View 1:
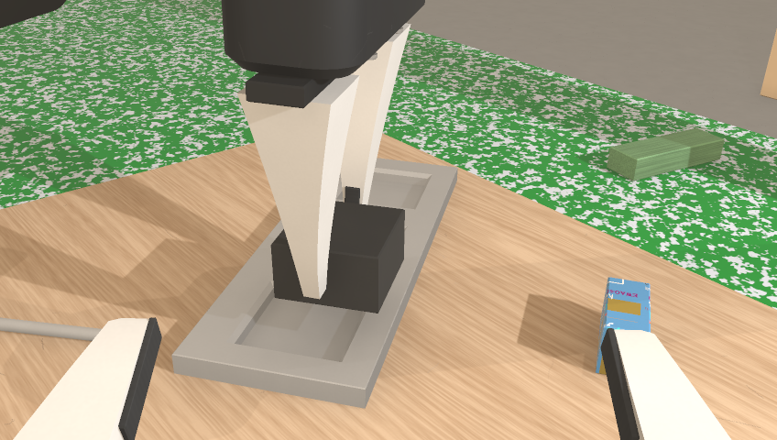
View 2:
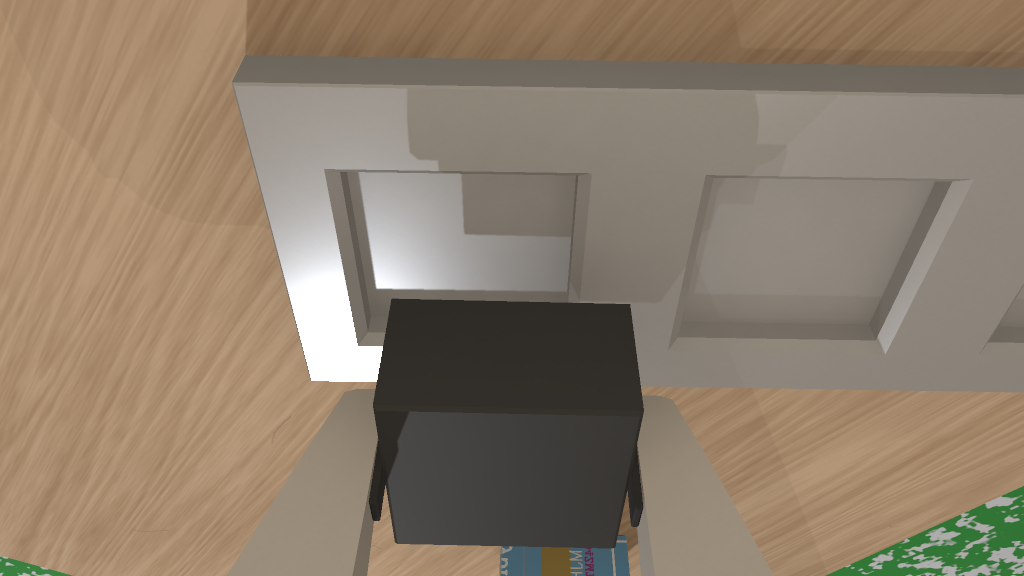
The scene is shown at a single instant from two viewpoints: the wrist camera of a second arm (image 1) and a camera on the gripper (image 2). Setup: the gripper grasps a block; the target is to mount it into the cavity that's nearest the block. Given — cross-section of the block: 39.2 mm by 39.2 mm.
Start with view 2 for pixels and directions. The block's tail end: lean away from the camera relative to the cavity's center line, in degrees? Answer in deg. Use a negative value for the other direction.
-1
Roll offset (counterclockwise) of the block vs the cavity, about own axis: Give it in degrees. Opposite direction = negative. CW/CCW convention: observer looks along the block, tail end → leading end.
-1
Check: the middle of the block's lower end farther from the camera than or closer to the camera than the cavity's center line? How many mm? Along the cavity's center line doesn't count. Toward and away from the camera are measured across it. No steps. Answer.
Farther, 12 mm
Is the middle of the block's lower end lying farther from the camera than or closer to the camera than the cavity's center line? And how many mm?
Farther, 12 mm
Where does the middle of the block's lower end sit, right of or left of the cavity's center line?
Right
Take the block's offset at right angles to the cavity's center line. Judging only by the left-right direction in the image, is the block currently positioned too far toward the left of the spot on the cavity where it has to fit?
No
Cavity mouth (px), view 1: [303, 318]
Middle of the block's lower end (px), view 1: [342, 279]
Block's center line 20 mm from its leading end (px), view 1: [340, 232]
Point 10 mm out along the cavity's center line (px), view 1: [302, 296]
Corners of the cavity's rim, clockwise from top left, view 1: [273, 283], [367, 298], [338, 357], [233, 339]
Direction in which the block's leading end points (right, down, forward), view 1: [-0.01, 0.89, 0.46]
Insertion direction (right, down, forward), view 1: [-0.02, 0.89, 0.46]
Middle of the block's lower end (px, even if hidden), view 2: [509, 375]
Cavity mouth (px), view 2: [462, 268]
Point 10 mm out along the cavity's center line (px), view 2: [459, 308]
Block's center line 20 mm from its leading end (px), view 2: [507, 470]
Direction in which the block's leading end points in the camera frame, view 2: [0.01, -0.69, 0.73]
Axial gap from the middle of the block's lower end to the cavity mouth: 15 mm
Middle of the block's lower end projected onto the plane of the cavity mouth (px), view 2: [510, 317]
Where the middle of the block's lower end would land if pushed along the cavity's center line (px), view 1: [342, 310]
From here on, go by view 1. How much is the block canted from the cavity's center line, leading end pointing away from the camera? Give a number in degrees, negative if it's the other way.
0
